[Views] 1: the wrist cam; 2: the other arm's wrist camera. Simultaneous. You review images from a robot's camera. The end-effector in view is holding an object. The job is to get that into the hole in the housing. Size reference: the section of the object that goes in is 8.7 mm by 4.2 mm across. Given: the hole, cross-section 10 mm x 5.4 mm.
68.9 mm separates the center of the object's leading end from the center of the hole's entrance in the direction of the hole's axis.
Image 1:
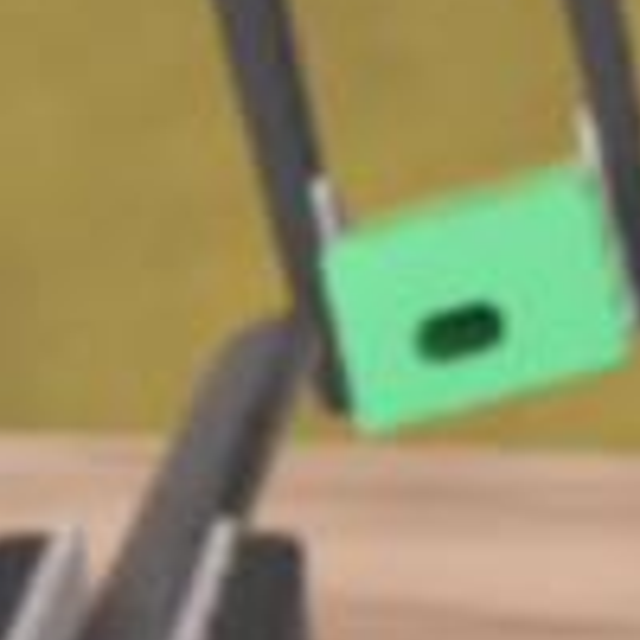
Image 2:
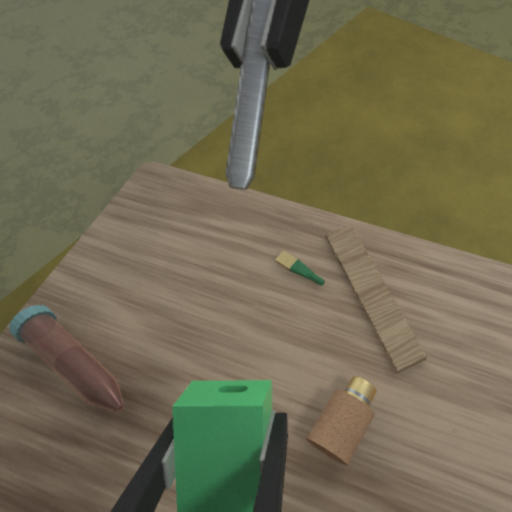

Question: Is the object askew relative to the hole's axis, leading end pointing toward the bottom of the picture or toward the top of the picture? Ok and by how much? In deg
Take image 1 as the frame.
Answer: 17° up

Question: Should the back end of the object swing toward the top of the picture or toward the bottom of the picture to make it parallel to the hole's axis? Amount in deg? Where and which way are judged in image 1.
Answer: 17° up

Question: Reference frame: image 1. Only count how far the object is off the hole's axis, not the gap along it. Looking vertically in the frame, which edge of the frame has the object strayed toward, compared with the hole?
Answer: The top edge

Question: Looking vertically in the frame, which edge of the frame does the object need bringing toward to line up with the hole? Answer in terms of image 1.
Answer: The bottom edge

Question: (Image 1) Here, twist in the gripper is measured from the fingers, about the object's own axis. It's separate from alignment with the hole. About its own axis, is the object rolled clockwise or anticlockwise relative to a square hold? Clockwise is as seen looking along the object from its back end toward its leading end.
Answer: anticlockwise

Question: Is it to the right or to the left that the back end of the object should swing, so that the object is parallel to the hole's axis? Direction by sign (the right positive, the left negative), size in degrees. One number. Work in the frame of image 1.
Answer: 1
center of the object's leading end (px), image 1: (275, 328)
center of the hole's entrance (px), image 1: (459, 333)
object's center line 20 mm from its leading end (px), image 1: (224, 447)
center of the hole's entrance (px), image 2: (233, 388)
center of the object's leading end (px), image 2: (238, 188)
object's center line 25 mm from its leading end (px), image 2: (249, 110)
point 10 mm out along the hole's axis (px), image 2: (232, 361)
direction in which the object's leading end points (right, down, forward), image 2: [-0.10, 0.98, -0.15]
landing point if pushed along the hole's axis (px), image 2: (243, 404)
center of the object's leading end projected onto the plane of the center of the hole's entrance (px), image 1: (378, 240)

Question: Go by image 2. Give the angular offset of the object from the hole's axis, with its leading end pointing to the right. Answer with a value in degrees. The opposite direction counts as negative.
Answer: -9

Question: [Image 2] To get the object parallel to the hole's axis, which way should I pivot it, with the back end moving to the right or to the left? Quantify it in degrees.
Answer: 9° left
